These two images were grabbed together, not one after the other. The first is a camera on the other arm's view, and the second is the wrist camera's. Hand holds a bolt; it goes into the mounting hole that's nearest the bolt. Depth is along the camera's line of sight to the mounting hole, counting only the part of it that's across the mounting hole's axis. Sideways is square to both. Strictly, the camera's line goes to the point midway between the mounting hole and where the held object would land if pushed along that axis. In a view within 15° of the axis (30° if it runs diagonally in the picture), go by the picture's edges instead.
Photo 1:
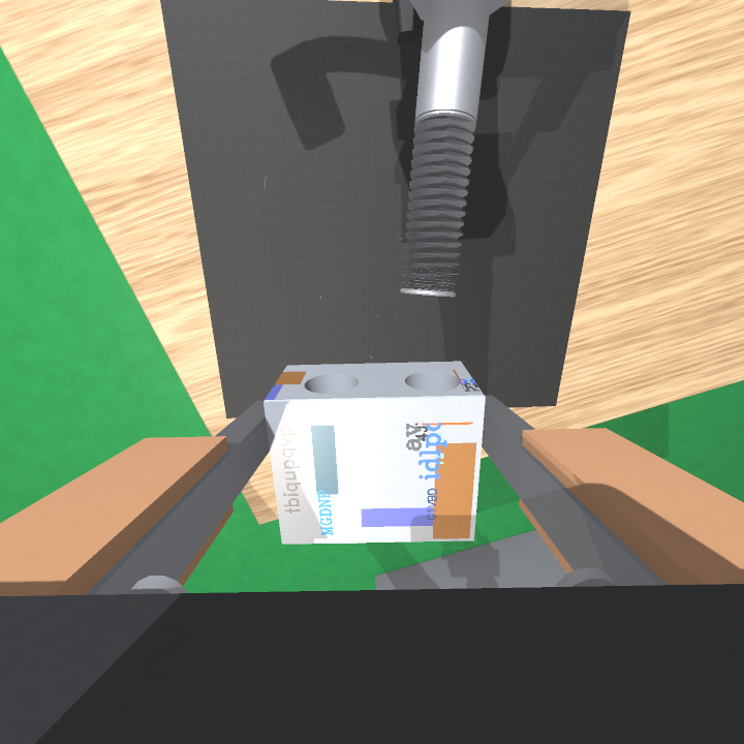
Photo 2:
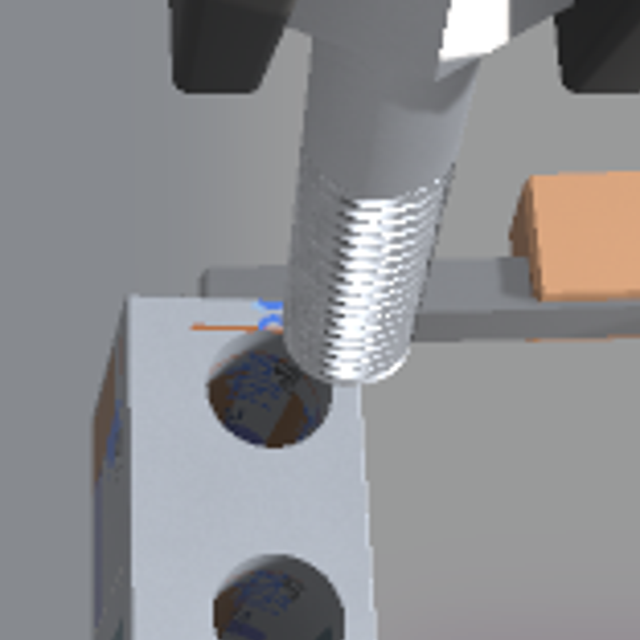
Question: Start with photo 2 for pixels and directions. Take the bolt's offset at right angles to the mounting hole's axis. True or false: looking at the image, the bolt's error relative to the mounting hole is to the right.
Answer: True

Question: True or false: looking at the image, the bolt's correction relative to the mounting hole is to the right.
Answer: False

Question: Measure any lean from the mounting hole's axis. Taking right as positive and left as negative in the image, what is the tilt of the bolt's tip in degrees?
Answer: 9°

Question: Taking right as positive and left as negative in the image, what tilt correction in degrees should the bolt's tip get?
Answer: -9°

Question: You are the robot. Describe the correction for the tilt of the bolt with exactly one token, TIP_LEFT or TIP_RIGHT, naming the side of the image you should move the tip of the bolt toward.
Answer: TIP_LEFT

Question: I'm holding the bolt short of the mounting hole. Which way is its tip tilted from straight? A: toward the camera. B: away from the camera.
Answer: A

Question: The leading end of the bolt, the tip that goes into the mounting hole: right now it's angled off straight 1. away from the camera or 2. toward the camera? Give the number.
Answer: 2
